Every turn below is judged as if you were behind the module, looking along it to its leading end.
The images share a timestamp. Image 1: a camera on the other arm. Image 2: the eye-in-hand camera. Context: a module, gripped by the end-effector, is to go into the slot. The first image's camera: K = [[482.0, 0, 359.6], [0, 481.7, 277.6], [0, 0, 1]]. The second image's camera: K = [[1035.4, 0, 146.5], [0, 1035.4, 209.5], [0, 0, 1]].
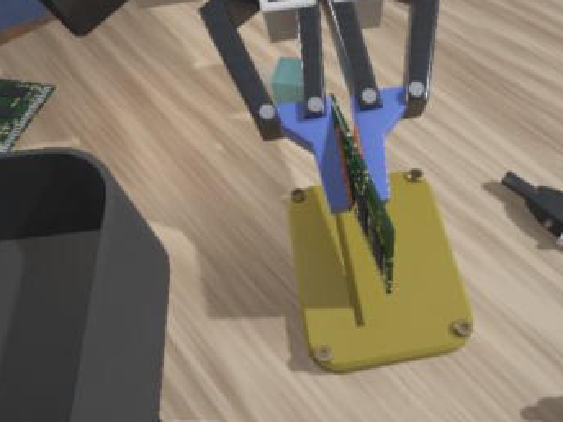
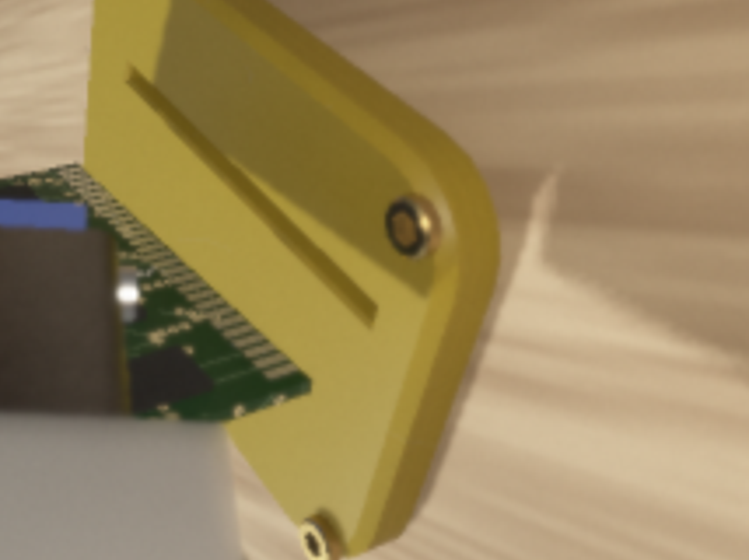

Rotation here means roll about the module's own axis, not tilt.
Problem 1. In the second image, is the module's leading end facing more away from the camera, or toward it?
away
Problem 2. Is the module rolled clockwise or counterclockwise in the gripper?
counterclockwise
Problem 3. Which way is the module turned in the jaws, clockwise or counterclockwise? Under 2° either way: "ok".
counterclockwise
